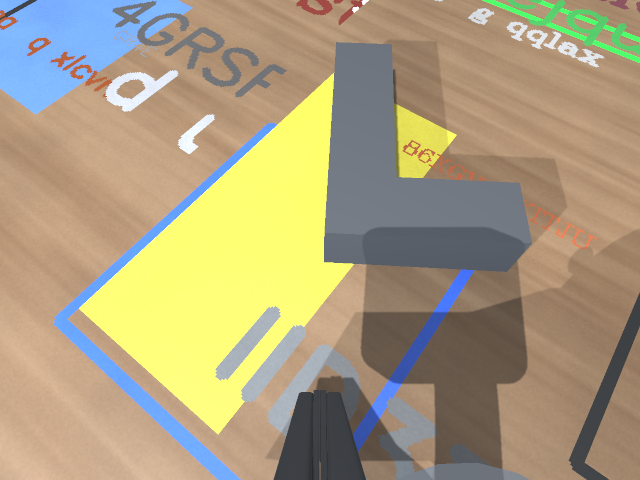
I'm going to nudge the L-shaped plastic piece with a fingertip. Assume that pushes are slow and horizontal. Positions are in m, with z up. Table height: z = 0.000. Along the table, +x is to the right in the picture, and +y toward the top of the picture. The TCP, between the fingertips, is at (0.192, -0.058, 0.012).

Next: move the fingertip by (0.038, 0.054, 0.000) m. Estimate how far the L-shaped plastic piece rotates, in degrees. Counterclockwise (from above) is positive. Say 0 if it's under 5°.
15
